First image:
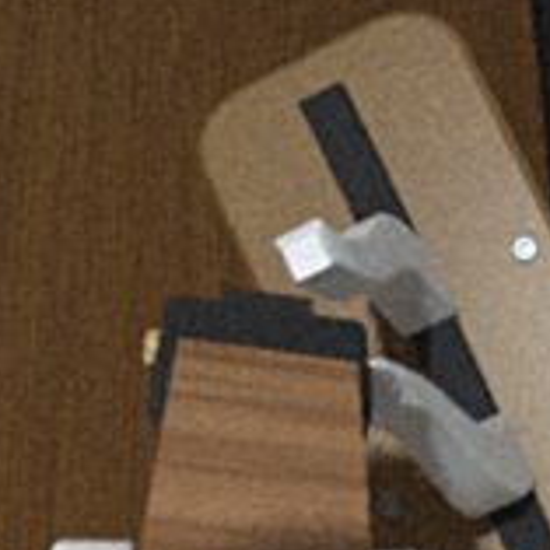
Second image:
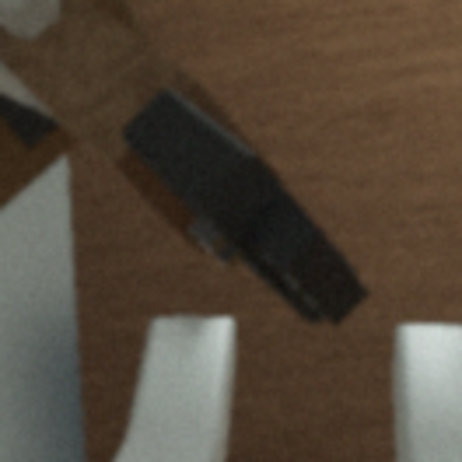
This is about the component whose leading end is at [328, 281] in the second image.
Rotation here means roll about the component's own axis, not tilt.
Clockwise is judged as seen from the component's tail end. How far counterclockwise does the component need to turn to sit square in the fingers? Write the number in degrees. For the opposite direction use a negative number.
6

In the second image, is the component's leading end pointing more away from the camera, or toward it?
toward
